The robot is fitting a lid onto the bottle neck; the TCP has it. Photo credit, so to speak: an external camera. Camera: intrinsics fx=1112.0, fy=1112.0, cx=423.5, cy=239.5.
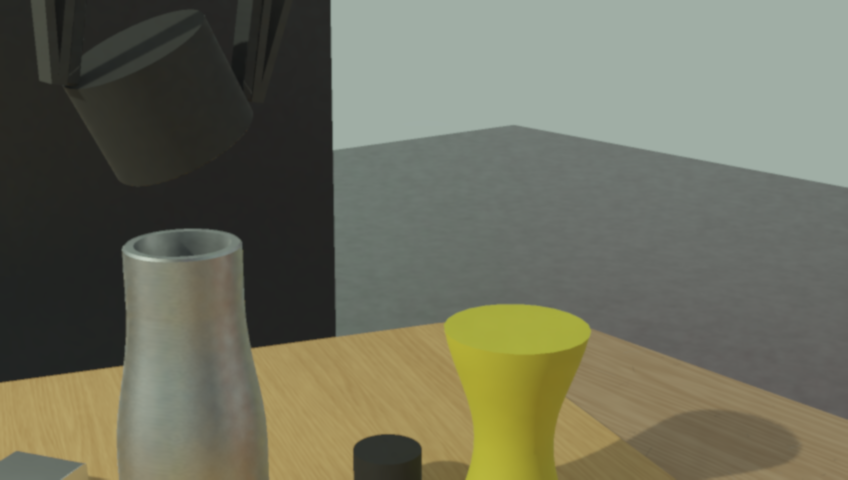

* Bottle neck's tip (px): (182, 243)
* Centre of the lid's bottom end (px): (185, 144)
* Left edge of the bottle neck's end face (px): (124, 246)
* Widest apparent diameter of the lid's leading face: 150 px
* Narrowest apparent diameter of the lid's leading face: 53 px
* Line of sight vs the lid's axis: 70°
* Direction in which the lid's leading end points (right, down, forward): [0.35, 0.79, 0.50]
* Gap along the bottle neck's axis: 21 mm
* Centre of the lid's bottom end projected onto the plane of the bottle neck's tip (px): (191, 248)
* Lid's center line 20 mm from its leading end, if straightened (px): (180, 38)

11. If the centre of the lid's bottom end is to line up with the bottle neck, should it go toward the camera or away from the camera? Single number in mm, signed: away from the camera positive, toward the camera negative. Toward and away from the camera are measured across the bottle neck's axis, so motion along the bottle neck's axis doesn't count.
4

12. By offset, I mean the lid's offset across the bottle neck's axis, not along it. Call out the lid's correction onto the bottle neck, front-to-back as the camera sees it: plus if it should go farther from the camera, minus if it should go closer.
+4 mm

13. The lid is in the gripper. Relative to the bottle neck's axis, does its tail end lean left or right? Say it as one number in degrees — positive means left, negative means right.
24

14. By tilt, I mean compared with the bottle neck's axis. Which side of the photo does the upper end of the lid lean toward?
The left.

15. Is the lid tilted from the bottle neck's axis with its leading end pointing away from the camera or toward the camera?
Away

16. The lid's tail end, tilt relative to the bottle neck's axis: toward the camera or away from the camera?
Toward
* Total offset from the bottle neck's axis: 4 mm
